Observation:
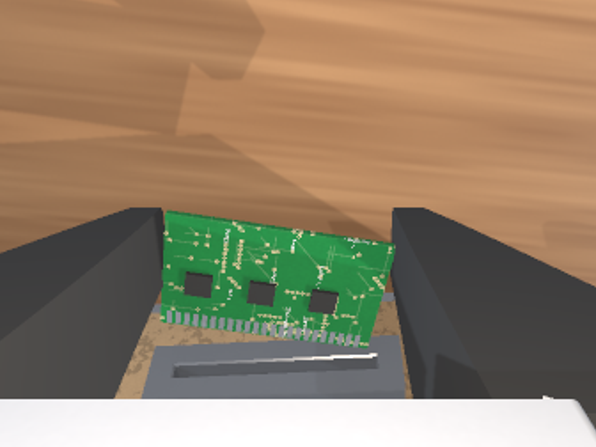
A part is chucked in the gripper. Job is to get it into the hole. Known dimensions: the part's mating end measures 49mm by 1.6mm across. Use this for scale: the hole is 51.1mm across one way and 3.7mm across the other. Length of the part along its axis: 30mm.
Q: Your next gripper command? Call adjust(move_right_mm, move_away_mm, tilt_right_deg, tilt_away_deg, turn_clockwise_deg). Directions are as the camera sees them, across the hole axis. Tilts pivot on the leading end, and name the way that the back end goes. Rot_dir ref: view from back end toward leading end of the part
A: adjust(0.6, 0.8, -15, -3, 0)
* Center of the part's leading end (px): (265, 333)
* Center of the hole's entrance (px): (274, 366)
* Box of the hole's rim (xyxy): [172, 355, 376, 376]
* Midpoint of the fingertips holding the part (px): (278, 240)
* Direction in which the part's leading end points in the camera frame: [-0.18, 0.83, 0.54]
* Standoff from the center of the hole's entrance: 13.0 mm
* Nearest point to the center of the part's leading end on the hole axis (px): (267, 330)
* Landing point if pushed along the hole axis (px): (272, 369)
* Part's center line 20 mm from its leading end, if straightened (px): (253, 271)
